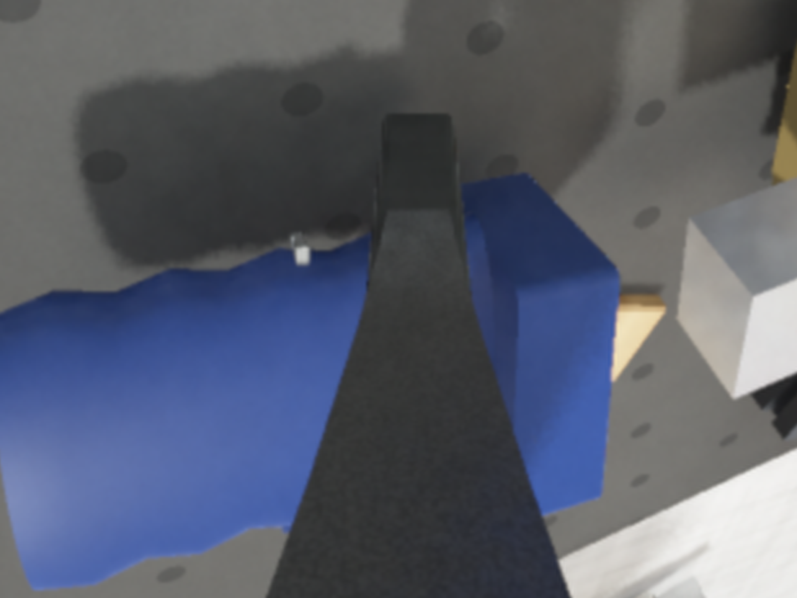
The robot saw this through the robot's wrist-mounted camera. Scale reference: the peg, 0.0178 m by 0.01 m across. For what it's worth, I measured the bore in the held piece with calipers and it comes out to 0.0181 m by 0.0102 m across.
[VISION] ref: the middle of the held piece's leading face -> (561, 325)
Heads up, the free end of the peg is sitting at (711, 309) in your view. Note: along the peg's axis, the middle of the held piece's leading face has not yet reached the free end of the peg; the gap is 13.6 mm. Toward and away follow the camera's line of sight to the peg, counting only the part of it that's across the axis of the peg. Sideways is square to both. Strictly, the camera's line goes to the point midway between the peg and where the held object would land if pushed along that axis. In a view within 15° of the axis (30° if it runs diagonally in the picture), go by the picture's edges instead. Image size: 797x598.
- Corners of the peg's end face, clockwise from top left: (688, 217), (753, 297), (733, 398), (677, 319)
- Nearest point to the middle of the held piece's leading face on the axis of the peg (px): (593, 356)
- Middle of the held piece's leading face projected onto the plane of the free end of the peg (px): (669, 283)

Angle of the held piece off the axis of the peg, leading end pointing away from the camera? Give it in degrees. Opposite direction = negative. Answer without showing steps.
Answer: 10.6

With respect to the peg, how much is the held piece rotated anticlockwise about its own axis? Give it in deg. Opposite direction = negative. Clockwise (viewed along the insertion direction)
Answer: 14.9

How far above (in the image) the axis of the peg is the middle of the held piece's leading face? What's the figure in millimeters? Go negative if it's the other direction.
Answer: 3.9

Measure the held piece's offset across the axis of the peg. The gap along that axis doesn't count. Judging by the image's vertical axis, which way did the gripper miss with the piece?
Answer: Up

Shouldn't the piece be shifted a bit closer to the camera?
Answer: Yes

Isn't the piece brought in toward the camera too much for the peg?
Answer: No
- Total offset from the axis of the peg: 8.6 mm
